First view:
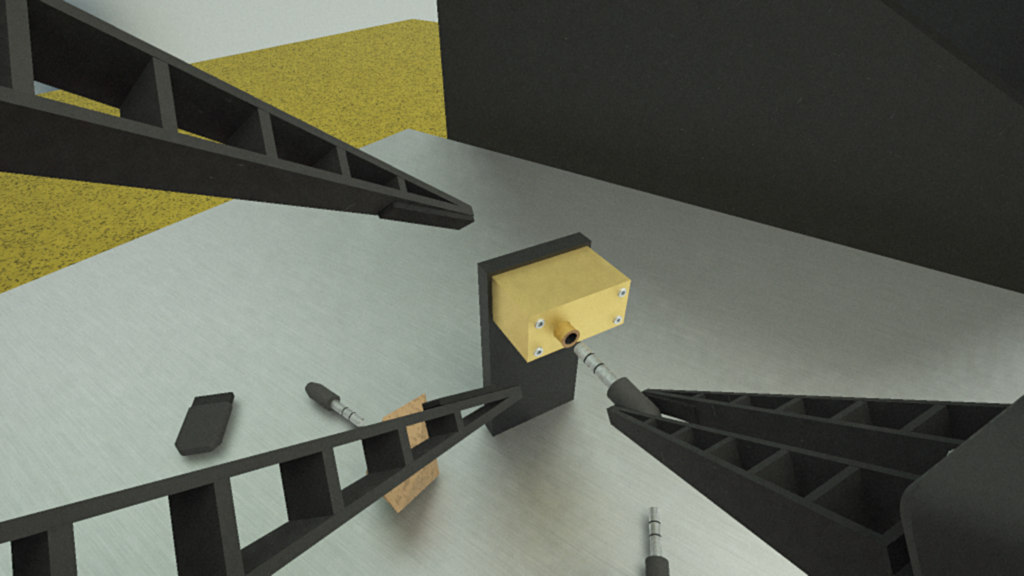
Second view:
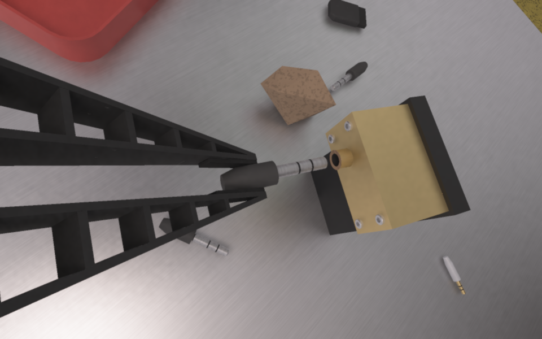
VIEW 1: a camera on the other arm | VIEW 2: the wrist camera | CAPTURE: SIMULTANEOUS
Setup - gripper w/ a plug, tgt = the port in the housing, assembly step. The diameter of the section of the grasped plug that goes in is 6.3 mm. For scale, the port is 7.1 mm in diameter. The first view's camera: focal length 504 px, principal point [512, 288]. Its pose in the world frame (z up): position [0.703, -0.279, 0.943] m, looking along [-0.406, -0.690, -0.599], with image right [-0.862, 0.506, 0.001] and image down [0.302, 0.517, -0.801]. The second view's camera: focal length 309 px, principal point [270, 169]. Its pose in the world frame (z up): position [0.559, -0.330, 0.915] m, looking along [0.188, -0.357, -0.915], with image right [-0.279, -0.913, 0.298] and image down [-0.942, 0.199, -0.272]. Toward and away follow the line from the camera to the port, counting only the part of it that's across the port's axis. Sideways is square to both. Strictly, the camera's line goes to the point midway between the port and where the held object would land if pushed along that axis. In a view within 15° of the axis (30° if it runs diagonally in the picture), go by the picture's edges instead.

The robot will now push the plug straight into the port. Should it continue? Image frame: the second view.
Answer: Yes. It's lined up and straight, so slide it straight in.

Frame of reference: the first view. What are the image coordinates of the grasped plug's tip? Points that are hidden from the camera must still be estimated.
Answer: [578, 346]

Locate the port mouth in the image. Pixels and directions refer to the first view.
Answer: [570, 338]

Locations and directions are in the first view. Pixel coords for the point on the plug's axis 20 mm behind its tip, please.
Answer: [603, 373]

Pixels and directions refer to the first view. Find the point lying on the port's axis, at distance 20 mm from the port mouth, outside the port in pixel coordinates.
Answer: [595, 364]

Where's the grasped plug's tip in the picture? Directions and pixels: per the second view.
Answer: [325, 162]

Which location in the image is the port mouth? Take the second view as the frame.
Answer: [335, 159]

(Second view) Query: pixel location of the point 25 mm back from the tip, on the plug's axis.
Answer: [282, 170]

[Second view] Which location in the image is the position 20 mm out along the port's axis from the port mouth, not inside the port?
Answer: [302, 166]

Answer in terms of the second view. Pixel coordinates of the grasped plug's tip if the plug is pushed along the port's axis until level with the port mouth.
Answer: [335, 160]

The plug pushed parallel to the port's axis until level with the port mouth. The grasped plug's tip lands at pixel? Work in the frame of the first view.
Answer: [570, 339]
